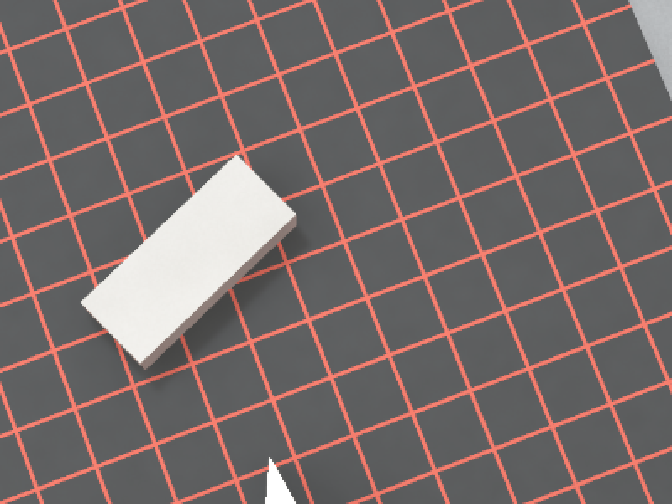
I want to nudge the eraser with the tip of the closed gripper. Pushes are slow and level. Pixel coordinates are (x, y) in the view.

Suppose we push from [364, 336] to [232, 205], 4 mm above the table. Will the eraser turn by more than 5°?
Yes.
